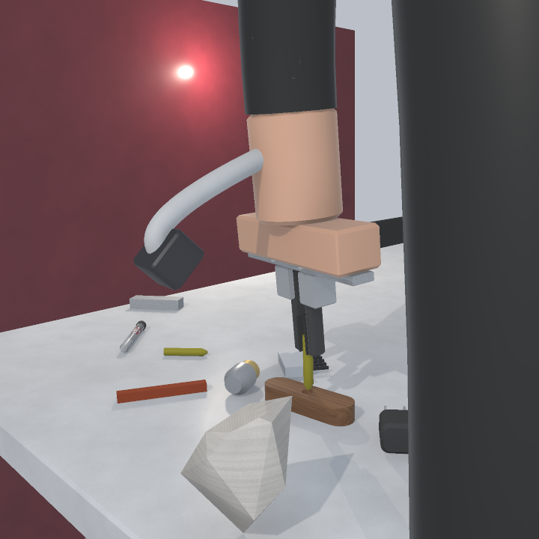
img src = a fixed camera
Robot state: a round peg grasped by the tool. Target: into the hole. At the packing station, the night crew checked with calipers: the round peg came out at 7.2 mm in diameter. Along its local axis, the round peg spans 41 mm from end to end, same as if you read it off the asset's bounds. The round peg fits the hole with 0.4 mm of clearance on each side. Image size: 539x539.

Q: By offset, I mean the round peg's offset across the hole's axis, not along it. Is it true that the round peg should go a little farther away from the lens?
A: No
